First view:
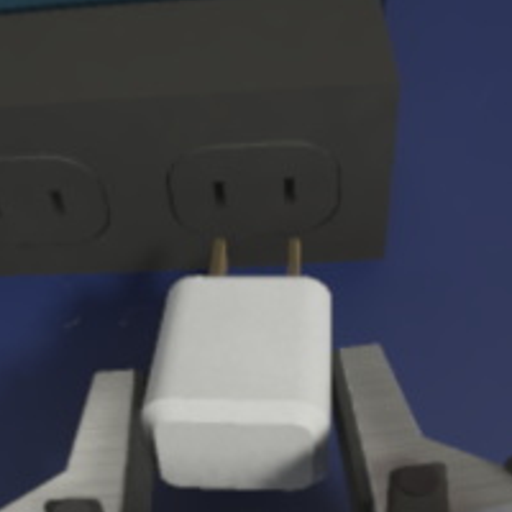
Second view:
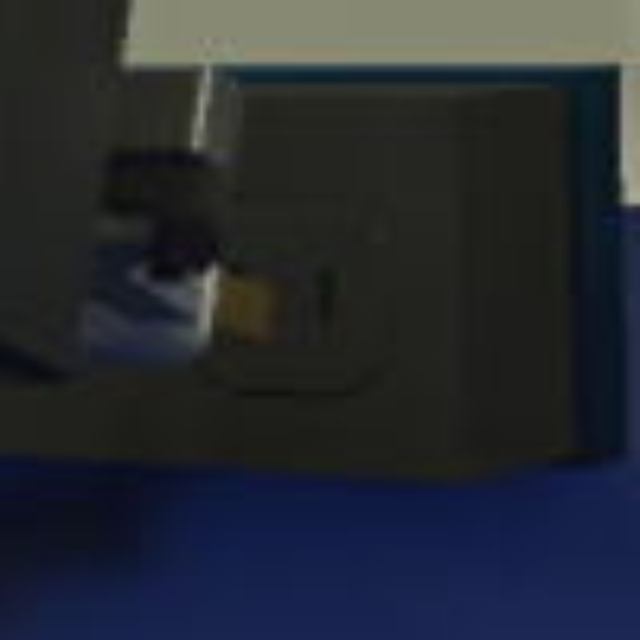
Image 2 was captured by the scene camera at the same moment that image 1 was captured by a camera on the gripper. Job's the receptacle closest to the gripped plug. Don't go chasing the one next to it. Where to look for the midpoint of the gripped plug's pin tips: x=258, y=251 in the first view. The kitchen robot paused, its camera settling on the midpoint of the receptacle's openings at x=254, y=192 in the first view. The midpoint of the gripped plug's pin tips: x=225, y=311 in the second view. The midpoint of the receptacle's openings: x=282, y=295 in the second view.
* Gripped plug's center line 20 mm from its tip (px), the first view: x=249, y=330
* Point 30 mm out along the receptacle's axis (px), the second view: x=143, y=320
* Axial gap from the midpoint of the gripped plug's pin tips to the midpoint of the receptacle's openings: 13 mm
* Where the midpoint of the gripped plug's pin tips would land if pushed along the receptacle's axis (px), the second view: x=284, y=301
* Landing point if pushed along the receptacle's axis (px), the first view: x=256, y=195
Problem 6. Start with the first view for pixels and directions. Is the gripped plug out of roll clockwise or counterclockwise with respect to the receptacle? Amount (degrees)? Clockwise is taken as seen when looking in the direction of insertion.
0 degrees
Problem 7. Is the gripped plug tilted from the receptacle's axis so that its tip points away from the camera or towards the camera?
Away
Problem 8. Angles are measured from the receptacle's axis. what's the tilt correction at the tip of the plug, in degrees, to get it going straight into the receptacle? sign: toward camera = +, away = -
+14°
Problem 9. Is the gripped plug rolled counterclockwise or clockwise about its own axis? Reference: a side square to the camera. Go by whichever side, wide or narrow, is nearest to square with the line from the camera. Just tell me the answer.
Counterclockwise
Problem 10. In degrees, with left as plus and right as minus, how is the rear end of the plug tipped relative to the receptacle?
+5°
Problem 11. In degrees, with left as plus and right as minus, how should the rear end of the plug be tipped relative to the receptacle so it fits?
-5°
